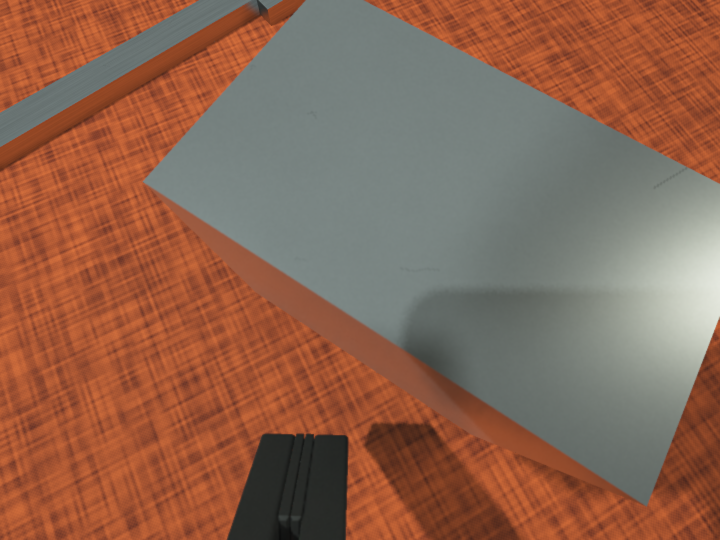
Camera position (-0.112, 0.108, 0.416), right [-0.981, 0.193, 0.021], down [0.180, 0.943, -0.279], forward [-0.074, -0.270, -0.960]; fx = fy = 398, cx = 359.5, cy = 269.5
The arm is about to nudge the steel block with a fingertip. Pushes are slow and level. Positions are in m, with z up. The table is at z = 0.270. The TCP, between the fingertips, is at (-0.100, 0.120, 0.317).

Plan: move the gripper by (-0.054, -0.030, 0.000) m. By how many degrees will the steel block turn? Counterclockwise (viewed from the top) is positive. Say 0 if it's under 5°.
38
